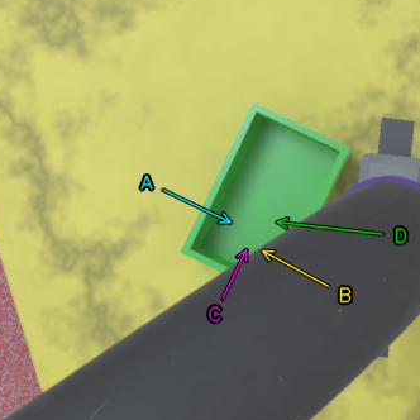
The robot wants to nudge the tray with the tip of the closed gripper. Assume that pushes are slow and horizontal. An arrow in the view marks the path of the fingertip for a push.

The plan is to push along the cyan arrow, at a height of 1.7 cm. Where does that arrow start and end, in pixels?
From [163, 190] to [230, 222]

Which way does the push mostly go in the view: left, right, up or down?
right

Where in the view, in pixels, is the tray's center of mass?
[269, 200]

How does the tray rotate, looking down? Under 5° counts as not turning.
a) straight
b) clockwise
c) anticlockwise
c
